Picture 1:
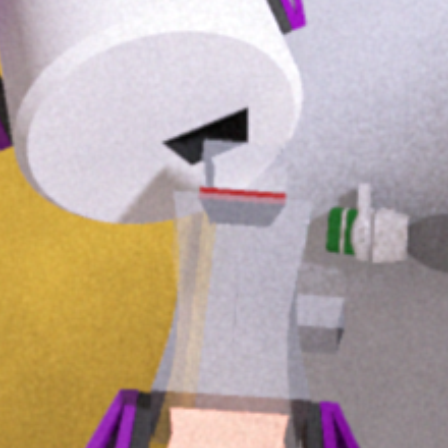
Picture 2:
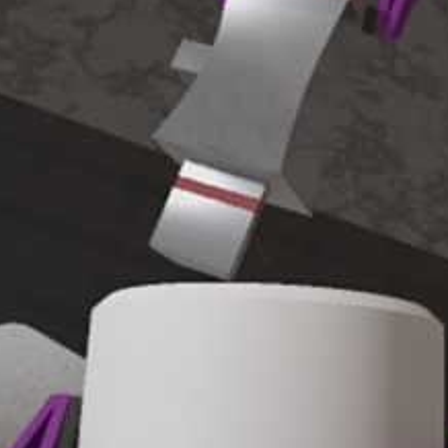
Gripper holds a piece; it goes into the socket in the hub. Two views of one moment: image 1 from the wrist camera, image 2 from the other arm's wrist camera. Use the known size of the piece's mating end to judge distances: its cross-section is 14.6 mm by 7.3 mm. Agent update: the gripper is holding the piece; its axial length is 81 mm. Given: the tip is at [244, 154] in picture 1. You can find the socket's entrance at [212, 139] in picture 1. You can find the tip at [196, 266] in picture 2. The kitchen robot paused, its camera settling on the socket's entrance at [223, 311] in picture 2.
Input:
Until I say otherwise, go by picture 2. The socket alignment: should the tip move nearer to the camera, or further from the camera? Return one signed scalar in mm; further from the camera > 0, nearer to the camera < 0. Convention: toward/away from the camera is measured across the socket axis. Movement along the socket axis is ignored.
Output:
0
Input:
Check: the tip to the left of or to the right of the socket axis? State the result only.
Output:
Left
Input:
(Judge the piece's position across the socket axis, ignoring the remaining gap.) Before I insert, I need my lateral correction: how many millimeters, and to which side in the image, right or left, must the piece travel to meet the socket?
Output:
5 mm, right
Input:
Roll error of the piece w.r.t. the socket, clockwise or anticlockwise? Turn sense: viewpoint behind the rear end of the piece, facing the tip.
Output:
Clockwise
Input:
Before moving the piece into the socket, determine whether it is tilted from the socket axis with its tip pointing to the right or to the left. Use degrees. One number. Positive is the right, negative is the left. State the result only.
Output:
-19
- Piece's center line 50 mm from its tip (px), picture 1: [227, 427]
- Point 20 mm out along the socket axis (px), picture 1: [240, 223]
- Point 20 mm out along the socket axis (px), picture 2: [231, 187]
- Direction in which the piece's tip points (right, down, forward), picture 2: [-0.36, 0.89, -0.29]
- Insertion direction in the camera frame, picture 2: [-0.04, 0.96, -0.29]
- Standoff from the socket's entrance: 7 mm
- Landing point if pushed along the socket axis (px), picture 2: [193, 309]
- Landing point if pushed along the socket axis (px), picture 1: [235, 128]
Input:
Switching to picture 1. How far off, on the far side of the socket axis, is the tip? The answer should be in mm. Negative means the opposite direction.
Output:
-1
